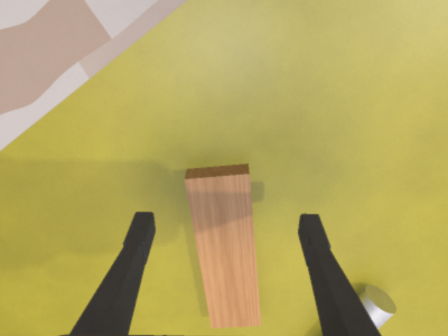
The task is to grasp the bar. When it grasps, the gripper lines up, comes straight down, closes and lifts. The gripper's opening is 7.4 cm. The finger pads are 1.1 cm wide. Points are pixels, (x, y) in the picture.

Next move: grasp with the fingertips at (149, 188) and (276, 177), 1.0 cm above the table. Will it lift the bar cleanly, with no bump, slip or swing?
Yes.
